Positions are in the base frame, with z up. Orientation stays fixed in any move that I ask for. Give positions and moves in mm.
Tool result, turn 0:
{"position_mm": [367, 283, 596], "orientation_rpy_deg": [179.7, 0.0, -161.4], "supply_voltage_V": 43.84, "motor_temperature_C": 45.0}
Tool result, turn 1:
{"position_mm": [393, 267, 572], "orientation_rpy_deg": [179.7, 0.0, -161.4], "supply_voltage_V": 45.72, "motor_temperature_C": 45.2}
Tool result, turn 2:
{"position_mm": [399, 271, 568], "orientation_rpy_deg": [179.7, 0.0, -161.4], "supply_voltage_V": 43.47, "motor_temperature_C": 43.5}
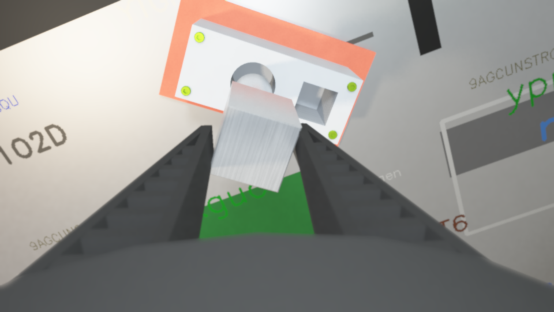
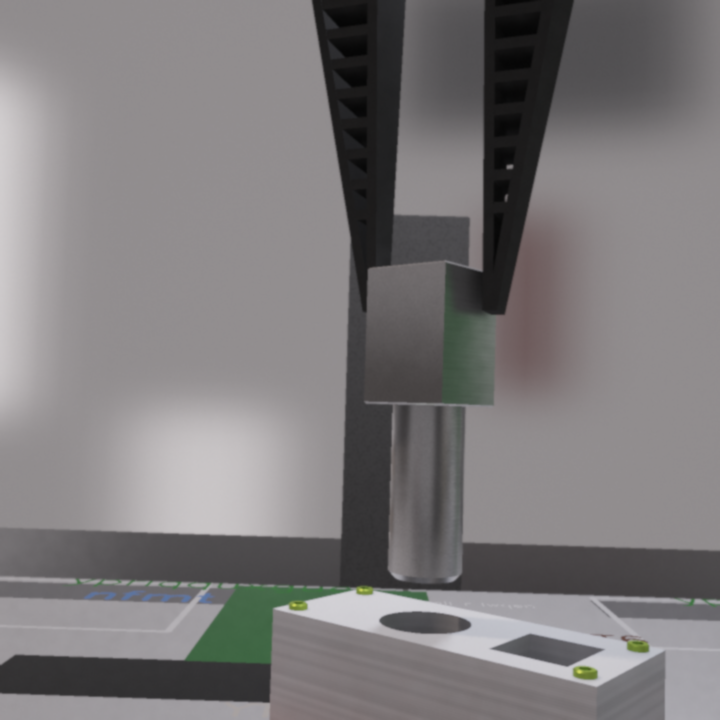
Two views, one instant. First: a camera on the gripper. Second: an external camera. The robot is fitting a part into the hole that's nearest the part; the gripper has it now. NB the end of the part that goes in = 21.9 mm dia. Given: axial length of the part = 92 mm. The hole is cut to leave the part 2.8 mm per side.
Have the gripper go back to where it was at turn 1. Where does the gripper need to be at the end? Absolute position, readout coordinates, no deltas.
[393, 267, 572]
